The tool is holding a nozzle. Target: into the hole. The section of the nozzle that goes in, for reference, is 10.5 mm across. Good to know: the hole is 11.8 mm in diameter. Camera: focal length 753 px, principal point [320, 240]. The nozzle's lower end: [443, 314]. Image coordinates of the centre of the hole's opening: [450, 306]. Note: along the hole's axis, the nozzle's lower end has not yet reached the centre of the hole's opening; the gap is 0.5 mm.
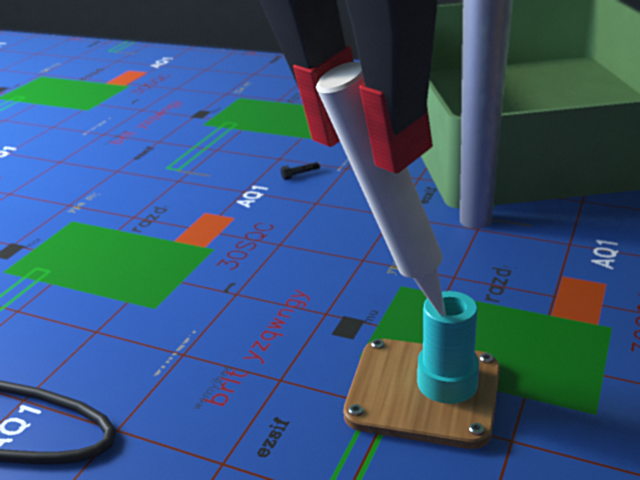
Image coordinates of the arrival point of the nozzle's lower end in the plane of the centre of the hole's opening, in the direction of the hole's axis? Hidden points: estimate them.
[443, 315]
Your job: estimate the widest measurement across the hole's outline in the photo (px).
32
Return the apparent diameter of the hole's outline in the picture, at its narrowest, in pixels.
19
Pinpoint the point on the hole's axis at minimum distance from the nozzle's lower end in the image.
[450, 304]
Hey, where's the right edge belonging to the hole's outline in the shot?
[466, 306]
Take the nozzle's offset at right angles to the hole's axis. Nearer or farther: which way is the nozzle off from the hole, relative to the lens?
Nearer
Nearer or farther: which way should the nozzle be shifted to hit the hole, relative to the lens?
Farther
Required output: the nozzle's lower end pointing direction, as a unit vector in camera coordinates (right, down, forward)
[0.38, 0.74, 0.55]
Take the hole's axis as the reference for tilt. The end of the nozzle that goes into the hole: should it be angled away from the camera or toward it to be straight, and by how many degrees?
Toward the camera, 7.6°
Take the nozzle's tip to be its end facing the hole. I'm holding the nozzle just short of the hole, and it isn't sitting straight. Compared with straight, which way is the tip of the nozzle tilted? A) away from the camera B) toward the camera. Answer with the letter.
A
